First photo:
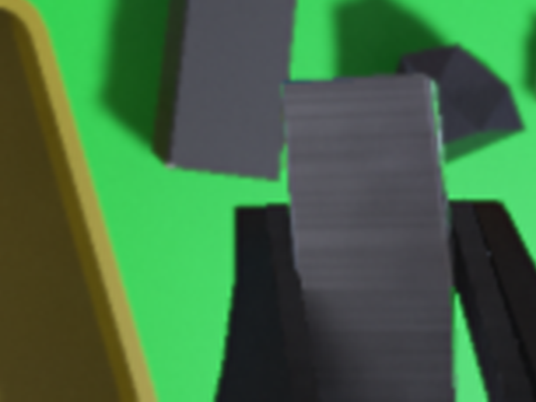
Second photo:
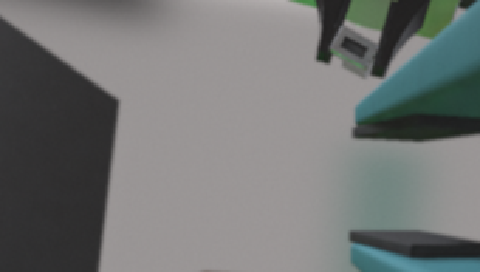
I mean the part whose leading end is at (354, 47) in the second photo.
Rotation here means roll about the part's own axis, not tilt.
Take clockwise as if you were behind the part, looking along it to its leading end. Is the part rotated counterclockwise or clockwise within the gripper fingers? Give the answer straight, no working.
counterclockwise
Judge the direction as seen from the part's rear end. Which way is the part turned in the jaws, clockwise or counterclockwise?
counterclockwise
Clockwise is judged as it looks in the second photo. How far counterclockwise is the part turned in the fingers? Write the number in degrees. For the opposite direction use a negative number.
-13.7
